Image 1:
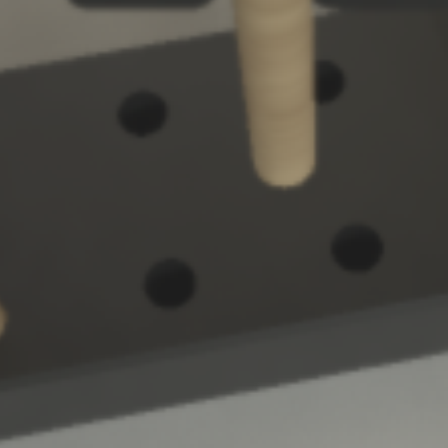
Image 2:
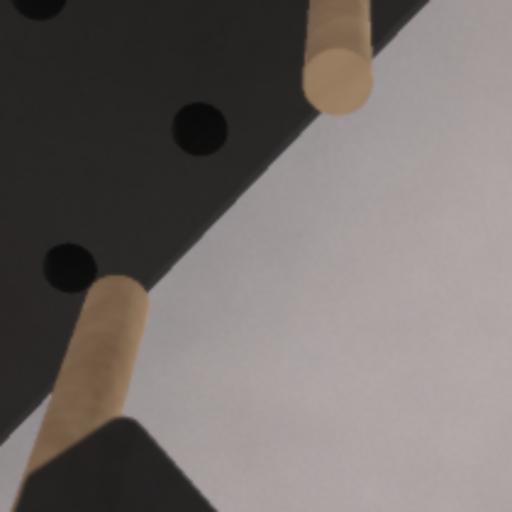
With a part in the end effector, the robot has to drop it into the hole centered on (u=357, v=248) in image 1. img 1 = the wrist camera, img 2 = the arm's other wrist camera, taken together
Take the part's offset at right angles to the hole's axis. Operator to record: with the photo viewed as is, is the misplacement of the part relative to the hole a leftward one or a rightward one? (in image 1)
Leftward

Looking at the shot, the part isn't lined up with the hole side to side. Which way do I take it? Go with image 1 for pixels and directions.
Right

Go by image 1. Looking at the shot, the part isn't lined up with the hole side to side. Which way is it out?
Left

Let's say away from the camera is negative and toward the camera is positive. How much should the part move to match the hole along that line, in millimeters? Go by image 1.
-2.1 mm

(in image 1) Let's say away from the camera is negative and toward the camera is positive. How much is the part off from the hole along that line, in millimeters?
+2.1 mm

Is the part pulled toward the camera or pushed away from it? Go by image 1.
pulled
